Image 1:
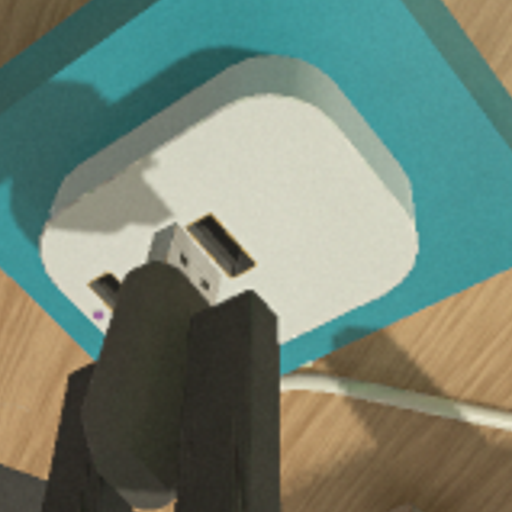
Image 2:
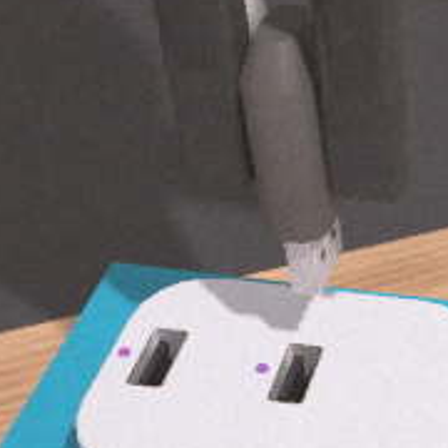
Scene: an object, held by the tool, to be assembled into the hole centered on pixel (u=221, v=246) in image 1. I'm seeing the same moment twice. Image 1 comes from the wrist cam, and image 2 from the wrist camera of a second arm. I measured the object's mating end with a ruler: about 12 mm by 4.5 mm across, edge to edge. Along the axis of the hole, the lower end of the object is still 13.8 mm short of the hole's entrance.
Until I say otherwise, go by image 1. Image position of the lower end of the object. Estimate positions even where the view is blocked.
(188,254)

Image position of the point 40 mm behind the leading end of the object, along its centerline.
(139,457)

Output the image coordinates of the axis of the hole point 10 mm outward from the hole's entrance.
(216,283)

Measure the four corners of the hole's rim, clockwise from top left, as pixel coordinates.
(185,227), (210,213), (256,265), (231,278)

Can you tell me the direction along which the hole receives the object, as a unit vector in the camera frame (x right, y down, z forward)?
[0.17, -0.55, 0.82]

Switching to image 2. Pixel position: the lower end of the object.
(318,270)

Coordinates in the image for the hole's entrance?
(295,373)

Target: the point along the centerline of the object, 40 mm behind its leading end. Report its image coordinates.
(285,47)

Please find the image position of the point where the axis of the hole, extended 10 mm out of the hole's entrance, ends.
(291,326)

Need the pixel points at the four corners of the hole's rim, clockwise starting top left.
(290,344), (322,347), (301,403), (267,399)

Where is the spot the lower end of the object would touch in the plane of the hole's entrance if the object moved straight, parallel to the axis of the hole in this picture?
(323,336)

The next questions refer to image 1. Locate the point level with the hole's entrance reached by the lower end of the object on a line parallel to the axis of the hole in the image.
(197,203)

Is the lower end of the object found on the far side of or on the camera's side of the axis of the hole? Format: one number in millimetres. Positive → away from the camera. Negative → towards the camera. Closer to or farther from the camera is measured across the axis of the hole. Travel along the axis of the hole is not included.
-7.9

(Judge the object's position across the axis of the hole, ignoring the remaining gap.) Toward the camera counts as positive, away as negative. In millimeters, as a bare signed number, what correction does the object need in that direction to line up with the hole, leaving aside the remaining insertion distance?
-7.9

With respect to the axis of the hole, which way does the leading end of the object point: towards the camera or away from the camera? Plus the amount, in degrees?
Towards, 2°

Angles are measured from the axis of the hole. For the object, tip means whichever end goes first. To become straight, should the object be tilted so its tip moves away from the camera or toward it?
It should be tilted so its tip moves away from the camera.

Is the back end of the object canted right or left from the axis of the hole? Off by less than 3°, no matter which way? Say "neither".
neither
